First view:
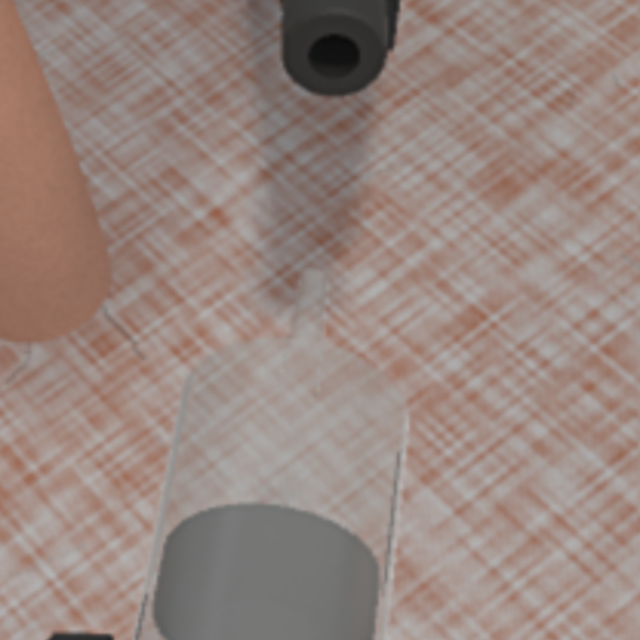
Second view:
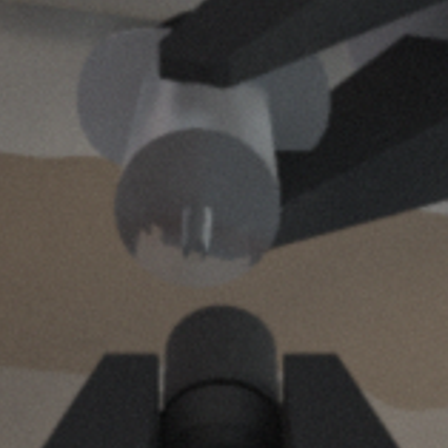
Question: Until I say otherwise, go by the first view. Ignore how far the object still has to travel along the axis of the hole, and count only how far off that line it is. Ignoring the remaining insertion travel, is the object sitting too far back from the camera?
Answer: Yes.

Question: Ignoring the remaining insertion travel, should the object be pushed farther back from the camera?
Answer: No.

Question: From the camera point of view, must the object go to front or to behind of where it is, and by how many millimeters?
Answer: To front, 3 mm

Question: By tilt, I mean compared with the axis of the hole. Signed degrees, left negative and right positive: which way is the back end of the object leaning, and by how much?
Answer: -6°

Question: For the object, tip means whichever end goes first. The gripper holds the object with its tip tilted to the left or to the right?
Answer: The tip is tilted to the right.

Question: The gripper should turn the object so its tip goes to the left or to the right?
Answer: So the tip goes to the left.

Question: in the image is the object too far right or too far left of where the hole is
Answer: too far left
